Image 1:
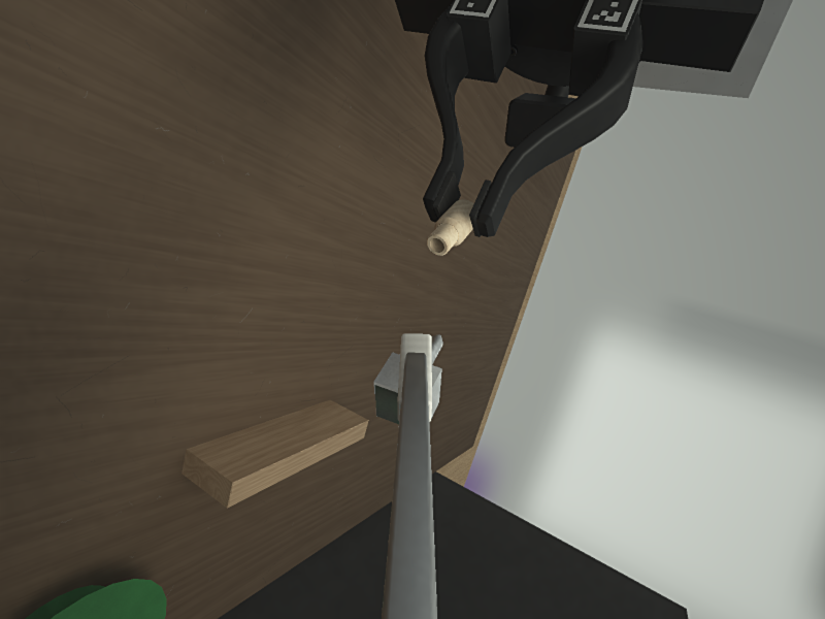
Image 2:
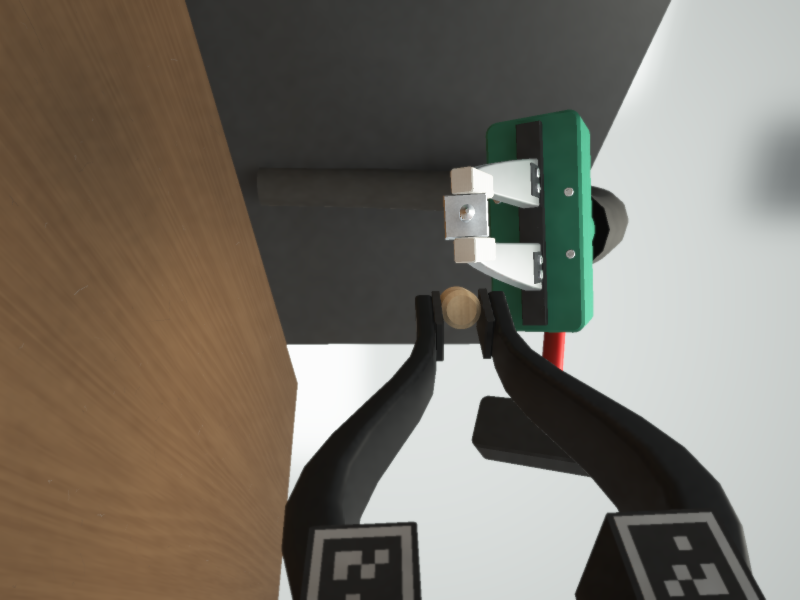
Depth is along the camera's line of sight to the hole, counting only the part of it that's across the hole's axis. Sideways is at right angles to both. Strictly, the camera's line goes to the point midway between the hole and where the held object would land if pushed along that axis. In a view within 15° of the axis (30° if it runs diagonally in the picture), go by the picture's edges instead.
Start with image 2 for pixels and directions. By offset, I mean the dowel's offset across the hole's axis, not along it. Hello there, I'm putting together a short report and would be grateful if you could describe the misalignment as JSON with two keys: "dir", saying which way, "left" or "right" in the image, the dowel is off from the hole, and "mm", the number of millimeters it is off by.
{"dir": "right", "mm": 5}
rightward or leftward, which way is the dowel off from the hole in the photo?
rightward
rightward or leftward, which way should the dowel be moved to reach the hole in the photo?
leftward
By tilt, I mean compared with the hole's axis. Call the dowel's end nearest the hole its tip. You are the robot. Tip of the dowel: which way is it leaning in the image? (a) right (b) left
b
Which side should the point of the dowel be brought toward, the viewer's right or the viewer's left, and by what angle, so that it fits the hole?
The viewer's right, 5°
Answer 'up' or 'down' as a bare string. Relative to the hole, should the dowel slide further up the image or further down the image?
down
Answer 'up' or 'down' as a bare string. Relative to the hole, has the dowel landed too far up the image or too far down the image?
up
